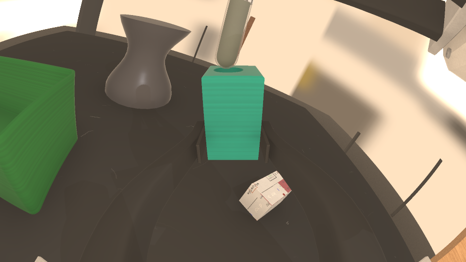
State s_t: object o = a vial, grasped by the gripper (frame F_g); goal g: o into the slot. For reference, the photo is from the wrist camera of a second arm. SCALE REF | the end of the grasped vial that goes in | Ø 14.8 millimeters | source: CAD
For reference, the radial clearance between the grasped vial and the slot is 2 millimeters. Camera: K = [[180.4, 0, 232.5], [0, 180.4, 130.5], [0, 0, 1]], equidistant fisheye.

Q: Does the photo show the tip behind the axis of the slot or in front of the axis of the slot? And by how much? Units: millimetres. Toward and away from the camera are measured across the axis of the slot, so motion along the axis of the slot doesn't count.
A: Unclear from this view: somewhere between 7.0 mm in front and 9.0 mm behind. I'd look again from closer, or from another side.

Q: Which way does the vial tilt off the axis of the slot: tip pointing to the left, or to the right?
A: left

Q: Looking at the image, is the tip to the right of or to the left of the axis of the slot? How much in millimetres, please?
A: left, 2.9 mm

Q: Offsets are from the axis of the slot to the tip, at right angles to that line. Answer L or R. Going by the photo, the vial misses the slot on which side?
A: L

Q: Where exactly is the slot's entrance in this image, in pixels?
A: (228, 69)

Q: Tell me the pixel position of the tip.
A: (223, 68)

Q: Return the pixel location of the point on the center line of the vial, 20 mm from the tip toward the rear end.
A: (231, 37)

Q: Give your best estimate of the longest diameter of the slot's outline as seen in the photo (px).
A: 30 px

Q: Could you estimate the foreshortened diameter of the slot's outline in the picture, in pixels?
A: 5 px

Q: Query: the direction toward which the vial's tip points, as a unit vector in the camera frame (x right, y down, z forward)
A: [-0.23, 0.85, 0.47]

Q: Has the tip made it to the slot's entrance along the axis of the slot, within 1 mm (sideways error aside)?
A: yes

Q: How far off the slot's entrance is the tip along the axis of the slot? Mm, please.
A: 0.4 mm

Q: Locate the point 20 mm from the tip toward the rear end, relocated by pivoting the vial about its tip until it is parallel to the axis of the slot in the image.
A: (223, 37)

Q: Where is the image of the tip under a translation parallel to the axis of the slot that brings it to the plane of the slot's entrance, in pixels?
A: (223, 68)
